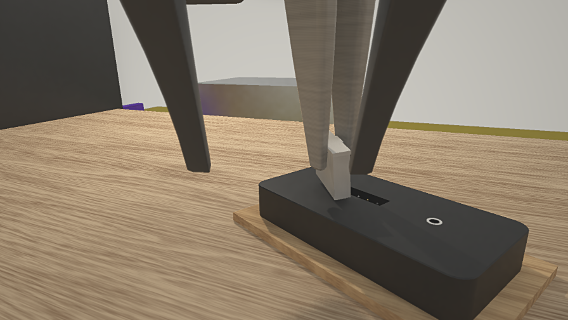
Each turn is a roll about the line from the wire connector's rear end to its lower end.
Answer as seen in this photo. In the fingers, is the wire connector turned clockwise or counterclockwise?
clockwise
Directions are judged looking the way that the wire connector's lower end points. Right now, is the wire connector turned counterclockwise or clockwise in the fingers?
clockwise
